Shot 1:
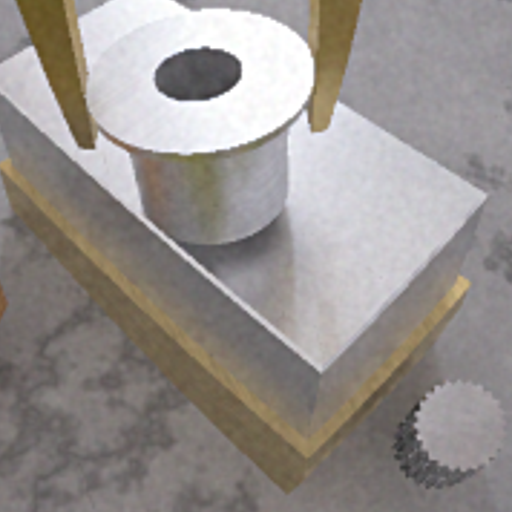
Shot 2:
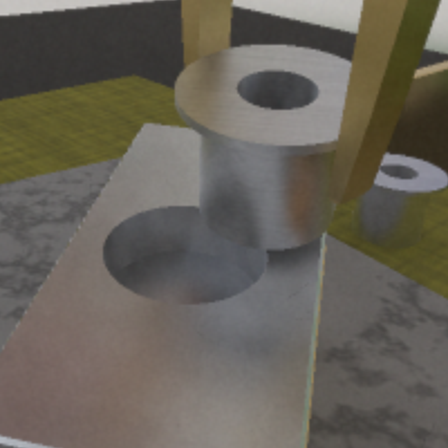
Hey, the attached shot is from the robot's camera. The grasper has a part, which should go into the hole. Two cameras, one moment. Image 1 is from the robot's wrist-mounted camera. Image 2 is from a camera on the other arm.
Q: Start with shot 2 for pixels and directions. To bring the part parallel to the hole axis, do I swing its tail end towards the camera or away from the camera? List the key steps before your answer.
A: Leading end at x=265, y=205
20 mm back along its center line: x=274, y=123
If it were straight, that would be at x=276, y=119
The difference has a component of 4.1 px towards the camera
At about 2.23 px/mm, that's 4.1 / 2.23 = 1.8 mm
Its tail end leans asin(1.8 / 20) = 5° that way, so its leading end points away from the camera
Answer: away
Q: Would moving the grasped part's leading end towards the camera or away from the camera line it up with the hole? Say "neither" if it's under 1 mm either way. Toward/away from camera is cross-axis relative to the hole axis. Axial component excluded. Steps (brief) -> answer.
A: Shot 2: leading end at x=265, y=205, hole at x=185, y=250
Shot 1: leading end at x=214, y=186, hole at x=212, y=121
Let g be the gap along the axis, d the offset away from shot 2's camera, and s the offset to the right in shot 2
s ≈ 15.9 mm
In shot 2 it looks 10.2 mm out along the axis: 0.8 g + 0.59 d - 0.04 s = 10.2
In shot 1 it looks -12.4 mm out along the axis: 0.7 g - 0.47 d - 0.53 s = -12.4
Solving: g = 3.5 mm, d = 13.6 mm
Answer: towards
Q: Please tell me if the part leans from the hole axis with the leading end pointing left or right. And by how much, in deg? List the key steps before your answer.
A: Leading end at x=265, y=205
20 mm back along its center line: x=274, y=123
If it were straight, that would be at x=276, y=119
The difference has a component of 2.1 px left
At about 5.17 px/mm, that's 2.1 / 5.17 = 0.4 mm
Its tail end leans asin(0.4 / 20) = 1° that way, so its leading end points right
Answer: right, 1 deg
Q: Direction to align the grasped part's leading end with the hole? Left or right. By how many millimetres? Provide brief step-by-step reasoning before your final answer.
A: Leading end at x=265, y=205, hole at x=185, y=250
Gap along the axis ≈ 3.6 mm
Pushed straight in, it lands at x=264, y=219
Its miss has a component of 76.0 px right
Scale that way ≈ 4.79 px/mm
Offset = 76.0 / 4.79 = 15.9 mm
Answer: left, 15.9 mm
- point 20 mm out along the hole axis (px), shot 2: x=188, y=162
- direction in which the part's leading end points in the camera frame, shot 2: [0.00, 0.75, 0.66]
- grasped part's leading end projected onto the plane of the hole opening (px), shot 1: x=215, y=198
